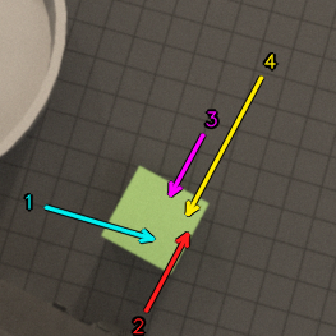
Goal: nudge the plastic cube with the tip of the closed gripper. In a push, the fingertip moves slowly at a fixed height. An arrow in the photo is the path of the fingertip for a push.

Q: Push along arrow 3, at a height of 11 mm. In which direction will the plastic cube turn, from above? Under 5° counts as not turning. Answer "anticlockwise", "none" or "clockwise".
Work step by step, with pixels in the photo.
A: The push goes from (202, 135) to (170, 194).
In the photo, it goes mostly down.
The center of mass is at (156, 219).
The push's line passes through the center of mass.
Pushing down, through the center of mass, slides it with almost no turn.
Answer: none
